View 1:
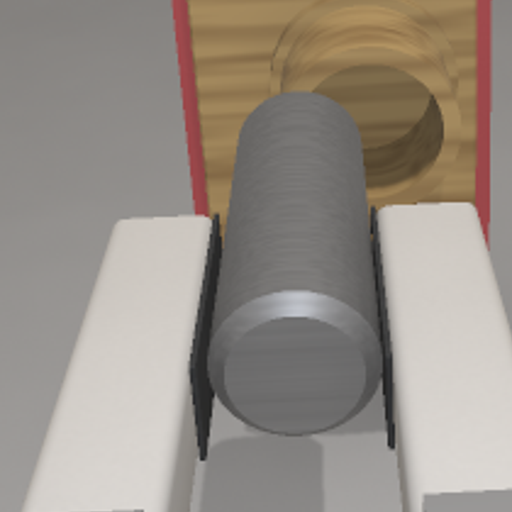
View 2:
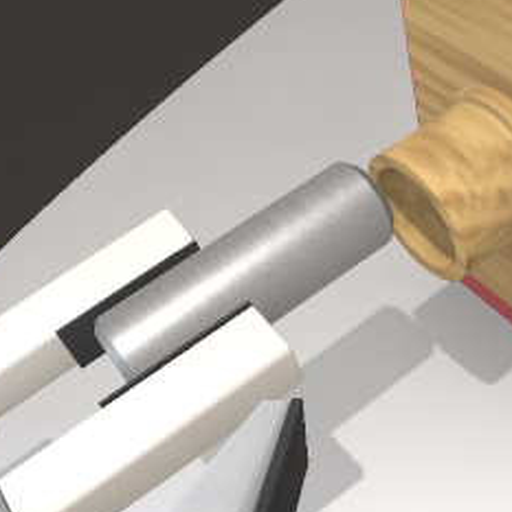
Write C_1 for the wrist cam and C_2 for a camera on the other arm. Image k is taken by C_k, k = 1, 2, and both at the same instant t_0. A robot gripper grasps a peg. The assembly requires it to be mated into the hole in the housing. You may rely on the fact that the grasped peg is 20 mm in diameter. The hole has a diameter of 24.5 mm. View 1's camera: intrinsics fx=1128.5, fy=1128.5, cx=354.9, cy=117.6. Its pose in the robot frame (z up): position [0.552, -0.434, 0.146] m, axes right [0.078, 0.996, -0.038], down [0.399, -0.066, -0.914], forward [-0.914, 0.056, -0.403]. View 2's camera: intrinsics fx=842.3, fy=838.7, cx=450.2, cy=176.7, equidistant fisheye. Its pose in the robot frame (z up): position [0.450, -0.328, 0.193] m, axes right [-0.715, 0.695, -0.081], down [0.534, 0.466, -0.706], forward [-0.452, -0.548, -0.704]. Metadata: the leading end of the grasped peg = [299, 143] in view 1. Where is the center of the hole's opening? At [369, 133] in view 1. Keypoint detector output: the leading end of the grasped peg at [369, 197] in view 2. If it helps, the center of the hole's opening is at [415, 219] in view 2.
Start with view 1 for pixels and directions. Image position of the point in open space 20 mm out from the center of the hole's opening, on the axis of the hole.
[376, 189]

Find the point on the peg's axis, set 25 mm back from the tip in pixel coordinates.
[298, 217]

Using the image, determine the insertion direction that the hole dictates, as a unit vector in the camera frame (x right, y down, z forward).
[-0.04, -0.40, 0.92]

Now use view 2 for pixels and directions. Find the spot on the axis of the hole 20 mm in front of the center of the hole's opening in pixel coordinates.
[336, 274]

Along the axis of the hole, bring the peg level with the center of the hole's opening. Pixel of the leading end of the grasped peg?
[379, 190]

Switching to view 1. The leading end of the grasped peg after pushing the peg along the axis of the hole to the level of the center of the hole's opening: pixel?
[300, 136]

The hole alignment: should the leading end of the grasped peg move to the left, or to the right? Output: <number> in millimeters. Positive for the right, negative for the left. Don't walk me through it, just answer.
+11.5

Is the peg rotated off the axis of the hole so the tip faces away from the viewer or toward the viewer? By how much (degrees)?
0 degrees

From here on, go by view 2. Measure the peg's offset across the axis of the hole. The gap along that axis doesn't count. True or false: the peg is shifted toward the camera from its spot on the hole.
False

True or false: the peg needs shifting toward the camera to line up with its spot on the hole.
True
